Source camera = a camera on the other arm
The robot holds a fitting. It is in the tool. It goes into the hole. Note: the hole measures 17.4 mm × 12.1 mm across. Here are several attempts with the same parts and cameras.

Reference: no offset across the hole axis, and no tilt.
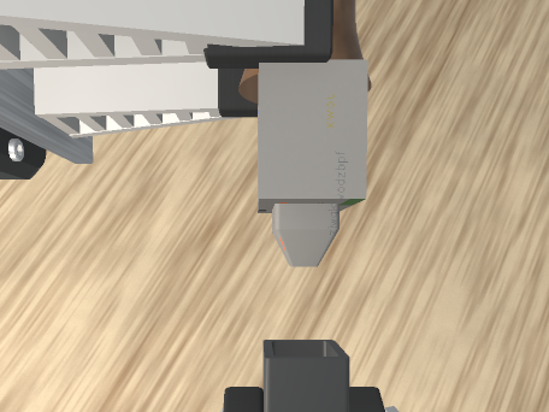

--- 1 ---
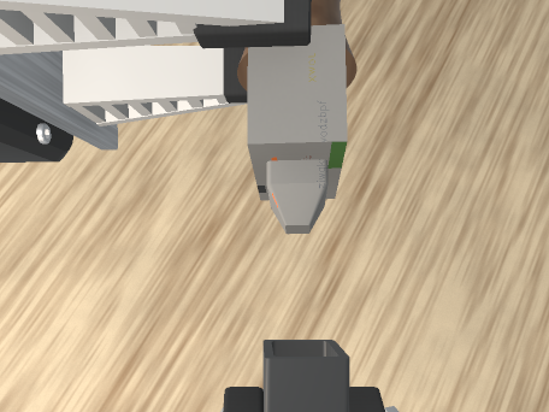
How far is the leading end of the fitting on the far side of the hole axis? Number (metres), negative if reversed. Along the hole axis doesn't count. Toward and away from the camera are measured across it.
+0.0048
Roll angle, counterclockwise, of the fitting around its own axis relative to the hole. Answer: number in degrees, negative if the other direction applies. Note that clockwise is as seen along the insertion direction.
-5
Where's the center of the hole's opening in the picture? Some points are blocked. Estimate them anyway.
[302, 348]
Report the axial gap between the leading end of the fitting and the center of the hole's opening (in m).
0.0238

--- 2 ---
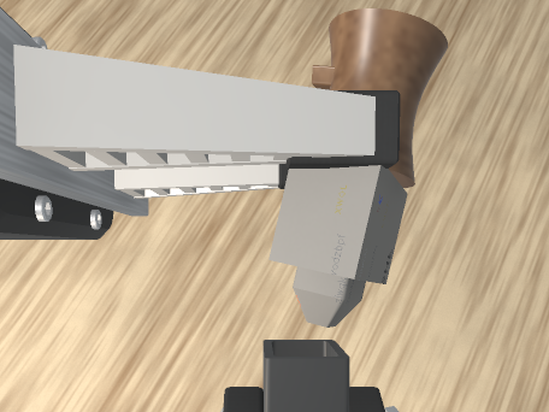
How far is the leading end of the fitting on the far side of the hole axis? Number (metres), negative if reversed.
+0.0138
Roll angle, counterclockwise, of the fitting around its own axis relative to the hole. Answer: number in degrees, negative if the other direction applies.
-24
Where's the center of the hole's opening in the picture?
[302, 348]
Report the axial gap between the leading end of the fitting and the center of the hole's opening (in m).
0.0030

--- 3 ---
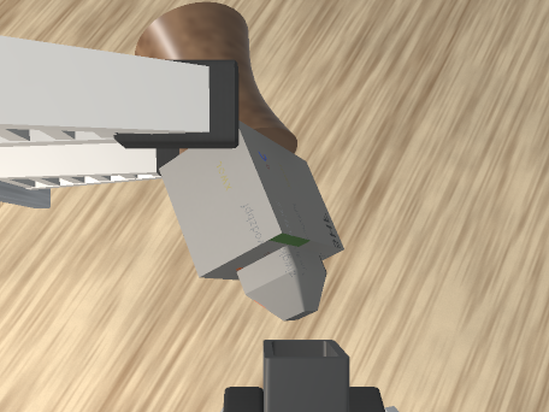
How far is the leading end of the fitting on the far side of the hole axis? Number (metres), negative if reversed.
-0.0018
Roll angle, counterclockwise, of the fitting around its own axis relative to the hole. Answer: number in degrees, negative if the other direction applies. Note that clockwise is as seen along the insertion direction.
-26
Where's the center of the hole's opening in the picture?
[302, 348]
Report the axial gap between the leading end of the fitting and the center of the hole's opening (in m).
0.0068

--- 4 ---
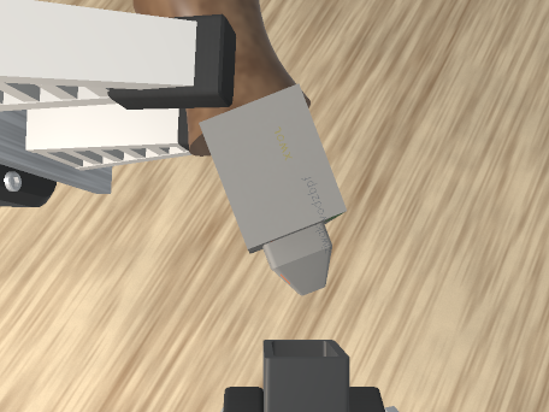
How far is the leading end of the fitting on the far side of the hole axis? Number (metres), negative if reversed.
+0.0003
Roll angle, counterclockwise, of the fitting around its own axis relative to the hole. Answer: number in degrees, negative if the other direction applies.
0
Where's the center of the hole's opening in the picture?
[302, 348]
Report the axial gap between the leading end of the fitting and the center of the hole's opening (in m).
0.0115

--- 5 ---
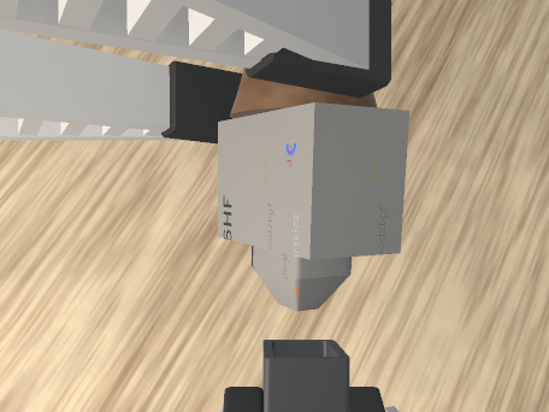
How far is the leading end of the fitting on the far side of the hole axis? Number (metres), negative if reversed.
-0.0059
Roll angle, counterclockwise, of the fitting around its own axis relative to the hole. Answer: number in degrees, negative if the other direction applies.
+28
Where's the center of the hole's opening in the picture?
[302, 348]
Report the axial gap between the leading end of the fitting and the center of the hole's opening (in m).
0.0091

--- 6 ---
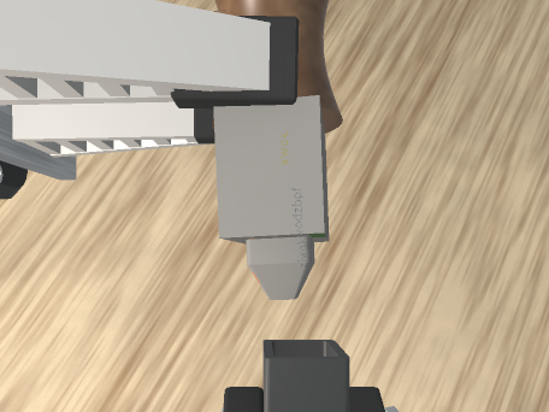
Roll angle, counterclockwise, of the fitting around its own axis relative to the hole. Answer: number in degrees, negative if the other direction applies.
-9
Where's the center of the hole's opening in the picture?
[302, 348]
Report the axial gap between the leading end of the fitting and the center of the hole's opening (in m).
0.0099

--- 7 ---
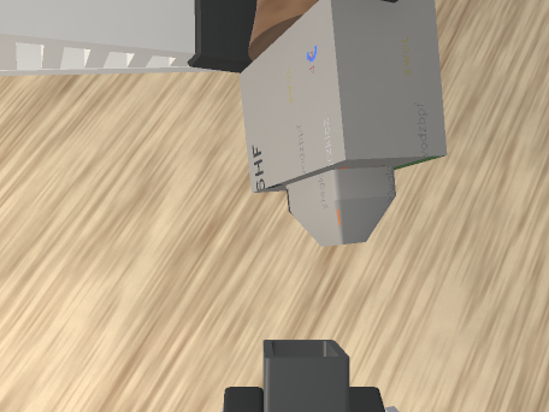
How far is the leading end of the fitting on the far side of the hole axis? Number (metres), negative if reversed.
-0.0125
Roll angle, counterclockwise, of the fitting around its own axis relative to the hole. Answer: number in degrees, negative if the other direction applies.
+23
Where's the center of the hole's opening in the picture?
[302, 348]
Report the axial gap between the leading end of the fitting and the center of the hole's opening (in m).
0.0206
